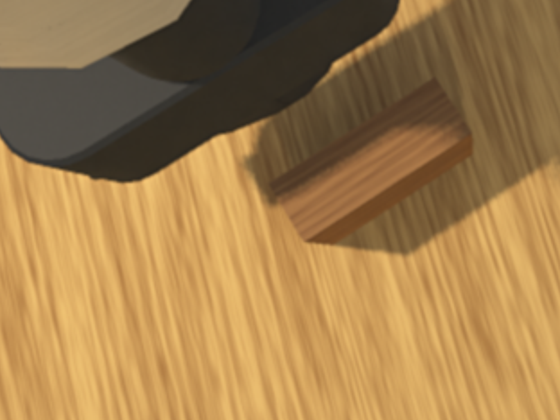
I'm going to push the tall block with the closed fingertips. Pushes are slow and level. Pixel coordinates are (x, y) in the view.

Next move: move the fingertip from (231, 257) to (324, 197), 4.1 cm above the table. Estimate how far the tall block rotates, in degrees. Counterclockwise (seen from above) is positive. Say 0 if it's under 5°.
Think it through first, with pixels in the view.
In the view, it goes mostly right.
The center of mass is at (380, 167). Projected to the push's height, it's at (376, 164).
The push's line passes through the center of mass.
Pushing right, through the center of mass, slides it with almost no turn.
Answer: 0
